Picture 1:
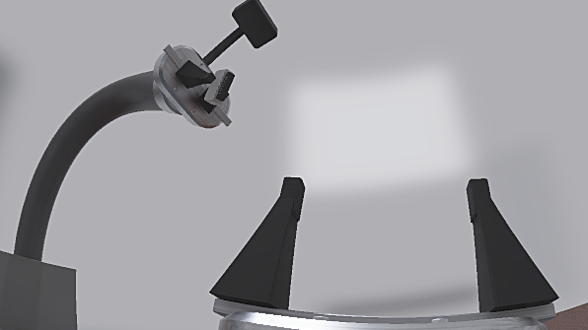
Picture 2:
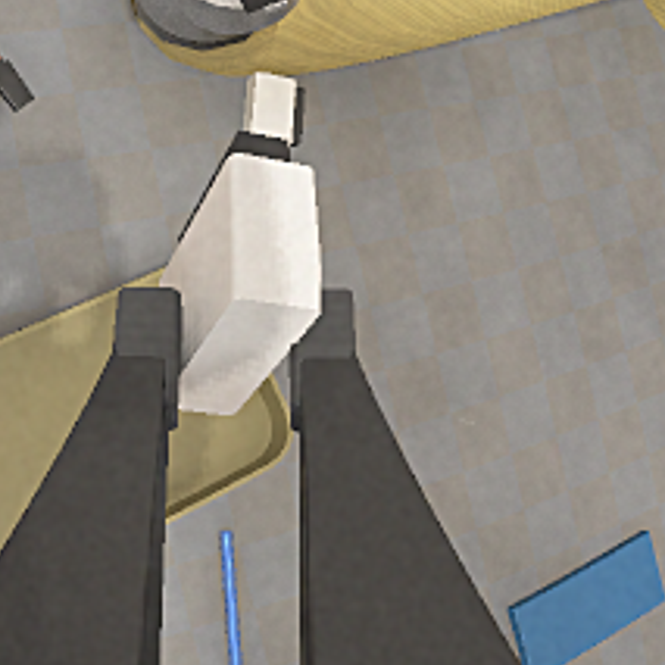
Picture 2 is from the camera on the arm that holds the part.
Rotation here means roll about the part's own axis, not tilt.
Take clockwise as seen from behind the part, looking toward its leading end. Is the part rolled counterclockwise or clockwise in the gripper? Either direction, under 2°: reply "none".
clockwise
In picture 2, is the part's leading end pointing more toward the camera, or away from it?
away
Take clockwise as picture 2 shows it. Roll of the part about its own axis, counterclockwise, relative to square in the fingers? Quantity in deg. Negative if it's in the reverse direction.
-20
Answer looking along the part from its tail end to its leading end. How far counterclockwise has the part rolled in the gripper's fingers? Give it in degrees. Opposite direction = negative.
-20
